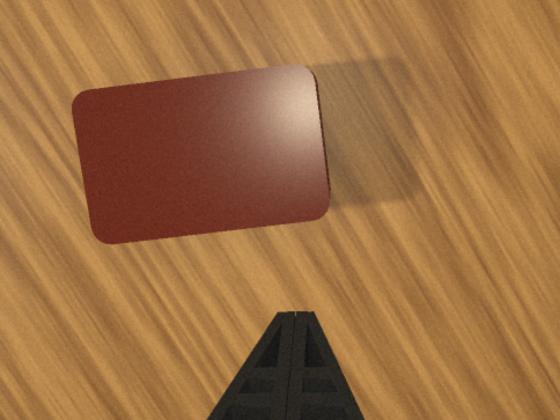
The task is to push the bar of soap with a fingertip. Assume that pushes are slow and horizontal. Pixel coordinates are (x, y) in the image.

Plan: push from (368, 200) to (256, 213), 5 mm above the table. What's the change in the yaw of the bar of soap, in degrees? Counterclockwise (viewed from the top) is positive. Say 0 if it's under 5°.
-24
